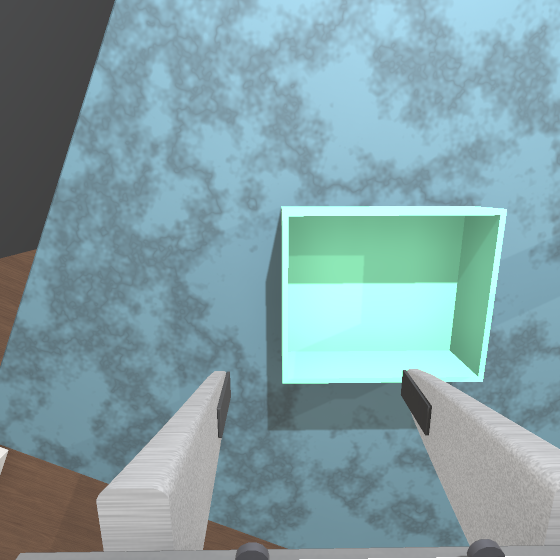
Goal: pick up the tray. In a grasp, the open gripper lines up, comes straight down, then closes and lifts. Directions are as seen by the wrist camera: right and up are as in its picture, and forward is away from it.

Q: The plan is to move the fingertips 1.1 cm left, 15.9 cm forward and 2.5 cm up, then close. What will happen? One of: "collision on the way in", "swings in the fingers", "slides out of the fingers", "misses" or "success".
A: success

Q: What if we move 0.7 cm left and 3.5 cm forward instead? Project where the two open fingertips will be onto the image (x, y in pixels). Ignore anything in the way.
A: (225, 361) and (358, 359)

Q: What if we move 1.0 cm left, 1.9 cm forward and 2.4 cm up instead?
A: (211, 307) and (360, 306)

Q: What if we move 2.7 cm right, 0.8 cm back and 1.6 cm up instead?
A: (311, 339) and (493, 338)

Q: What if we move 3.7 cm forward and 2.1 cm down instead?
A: (241, 409) and (374, 408)
